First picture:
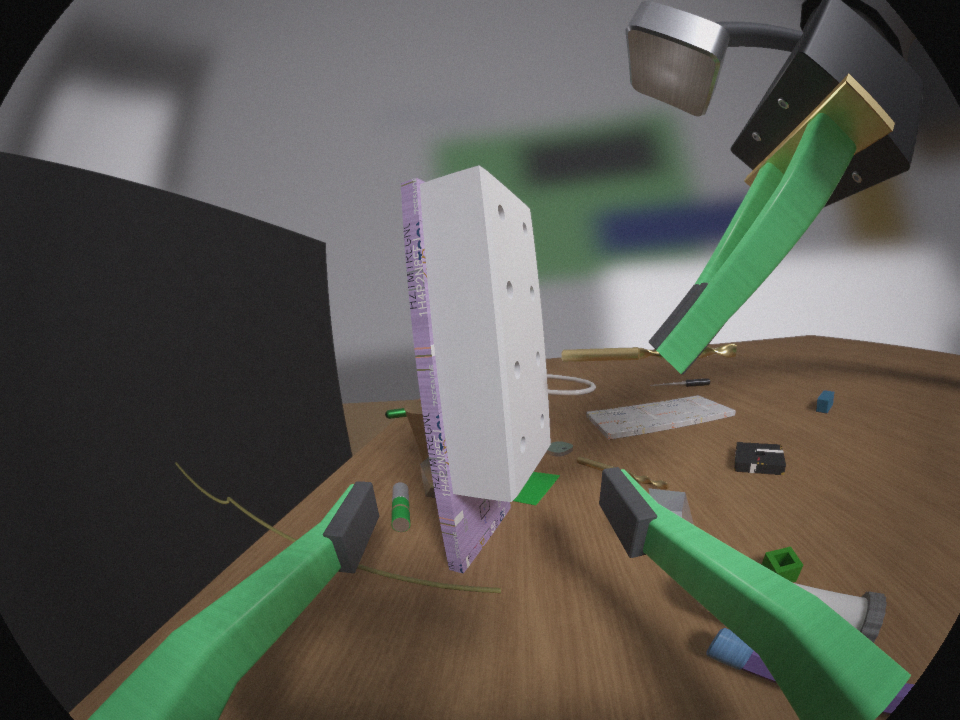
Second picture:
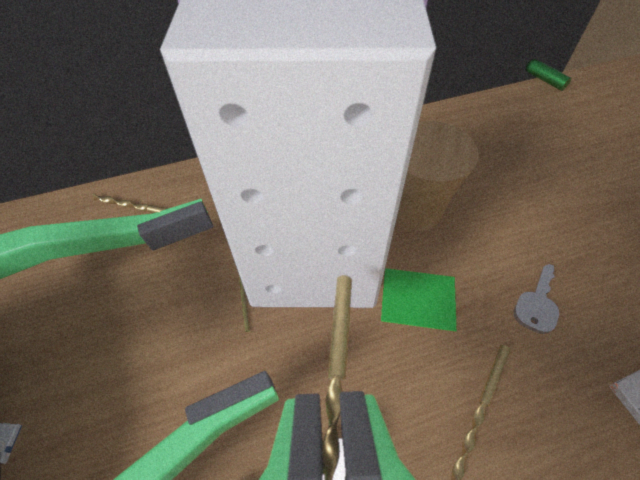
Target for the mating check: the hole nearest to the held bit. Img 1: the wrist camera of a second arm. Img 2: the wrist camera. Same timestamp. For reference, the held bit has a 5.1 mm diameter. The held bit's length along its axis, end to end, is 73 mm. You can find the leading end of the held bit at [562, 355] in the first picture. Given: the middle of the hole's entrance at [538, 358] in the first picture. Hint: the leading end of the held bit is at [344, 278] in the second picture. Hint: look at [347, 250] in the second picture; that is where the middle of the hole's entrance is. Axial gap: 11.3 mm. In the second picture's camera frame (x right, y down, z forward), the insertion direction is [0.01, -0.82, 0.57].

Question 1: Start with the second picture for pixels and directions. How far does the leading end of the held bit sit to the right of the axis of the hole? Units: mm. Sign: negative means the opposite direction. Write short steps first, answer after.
Leading end at [344, 278], hole at [347, 250]
Gap along the axis ≈ 11.3 mm
Pushed straight in, it lands at [343, 249]
Its miss has a component of 3.5 px to the left
Scale that way ≈ 2.91 px/mm
Offset = 3.5 / 2.91 = 1.2 mm
=> -1.2

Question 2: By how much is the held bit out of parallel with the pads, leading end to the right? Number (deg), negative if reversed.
8

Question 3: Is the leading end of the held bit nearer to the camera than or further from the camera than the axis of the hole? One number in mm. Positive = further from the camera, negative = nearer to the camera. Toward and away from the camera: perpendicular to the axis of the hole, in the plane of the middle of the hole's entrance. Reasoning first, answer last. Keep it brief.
The second picture: leading end at [344, 278], hole at [347, 250]
The first picture: leading end at [562, 355], hole at [538, 358]
Let g be the gap along the axis, d the offset away from the second picture's camera, and s the offset to the right in the second picture
s ≈ -1.2 mm
In the second picture it looks 8.9 mm out along the axis: 0.84 g + 0.54 d = 8.9
In the first picture it looks -0.8 mm across the axis (down is positive): 0.98 d - 0.18 s = -0.8
Solving: g = 11.3 mm, d = -1.0 mm
=> -1.0
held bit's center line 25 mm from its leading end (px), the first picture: [621, 354]
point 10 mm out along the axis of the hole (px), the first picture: [560, 357]
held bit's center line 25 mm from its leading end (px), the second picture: [338, 352]
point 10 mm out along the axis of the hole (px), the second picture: [348, 276]
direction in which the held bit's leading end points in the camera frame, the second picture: [0.10, -0.82, 0.56]
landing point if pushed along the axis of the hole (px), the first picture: [537, 356]
